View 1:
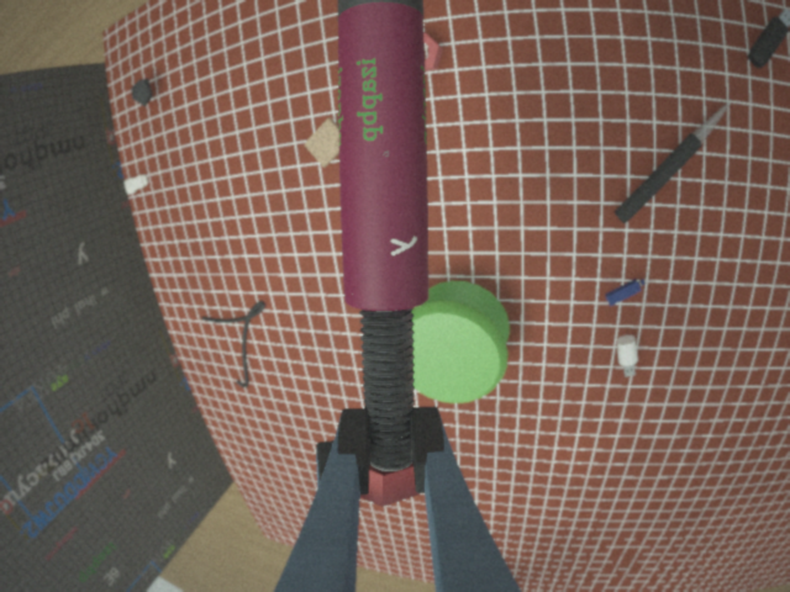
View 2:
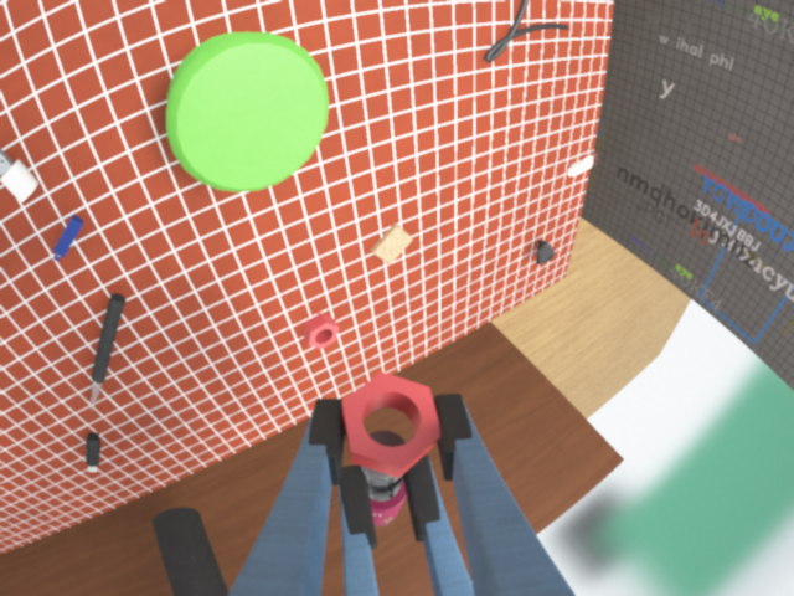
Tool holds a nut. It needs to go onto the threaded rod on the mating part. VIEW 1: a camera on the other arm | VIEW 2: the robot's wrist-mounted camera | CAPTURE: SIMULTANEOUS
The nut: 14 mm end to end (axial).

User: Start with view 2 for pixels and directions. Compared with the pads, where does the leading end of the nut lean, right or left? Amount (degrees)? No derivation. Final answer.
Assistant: Left, 6°
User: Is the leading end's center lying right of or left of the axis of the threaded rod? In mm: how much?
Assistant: Right, 0.3 mm
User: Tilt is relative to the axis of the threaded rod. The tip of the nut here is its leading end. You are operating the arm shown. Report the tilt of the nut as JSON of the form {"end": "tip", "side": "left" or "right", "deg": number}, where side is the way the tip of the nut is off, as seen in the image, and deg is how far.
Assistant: {"end": "tip", "side": "left", "deg": 3}
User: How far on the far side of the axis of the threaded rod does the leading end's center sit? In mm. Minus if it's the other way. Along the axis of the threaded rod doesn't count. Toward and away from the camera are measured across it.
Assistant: 6.6
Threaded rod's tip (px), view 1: (390, 458)
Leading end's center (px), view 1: (384, 450)
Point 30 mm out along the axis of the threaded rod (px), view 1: (392, 521)
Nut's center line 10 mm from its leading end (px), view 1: (384, 472)
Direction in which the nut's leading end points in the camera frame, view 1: [0.03, -0.97, -0.22]
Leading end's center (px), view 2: (387, 432)
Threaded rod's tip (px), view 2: (384, 453)
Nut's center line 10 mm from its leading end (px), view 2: (390, 422)
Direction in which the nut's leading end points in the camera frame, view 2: [-0.11, 0.57, 0.81]
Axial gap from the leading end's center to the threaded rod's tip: 0.9 mm
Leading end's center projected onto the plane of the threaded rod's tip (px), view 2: (387, 433)
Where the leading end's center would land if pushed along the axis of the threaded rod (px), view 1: (384, 448)
